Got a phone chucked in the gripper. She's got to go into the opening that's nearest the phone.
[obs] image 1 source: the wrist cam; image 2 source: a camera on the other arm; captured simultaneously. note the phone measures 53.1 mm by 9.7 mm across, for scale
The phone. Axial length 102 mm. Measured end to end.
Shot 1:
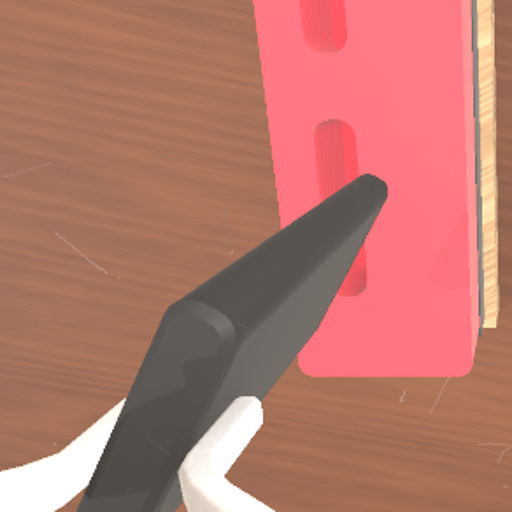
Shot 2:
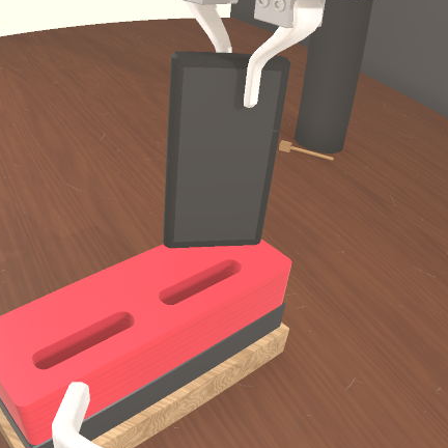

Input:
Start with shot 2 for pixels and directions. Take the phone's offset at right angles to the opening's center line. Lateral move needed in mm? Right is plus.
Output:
-3.4 mm

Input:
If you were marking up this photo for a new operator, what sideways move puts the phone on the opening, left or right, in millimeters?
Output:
Left, 3.4 mm

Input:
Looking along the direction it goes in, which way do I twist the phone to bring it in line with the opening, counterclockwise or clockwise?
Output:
Twist it 31° counterclockwise.

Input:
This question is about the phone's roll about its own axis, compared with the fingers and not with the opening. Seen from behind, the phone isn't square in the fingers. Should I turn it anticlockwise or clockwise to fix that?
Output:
anticlockwise

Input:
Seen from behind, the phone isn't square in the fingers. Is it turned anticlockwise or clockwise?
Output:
clockwise

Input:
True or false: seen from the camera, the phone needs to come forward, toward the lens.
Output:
True

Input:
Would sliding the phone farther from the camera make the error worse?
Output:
Yes

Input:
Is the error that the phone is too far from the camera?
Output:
Yes
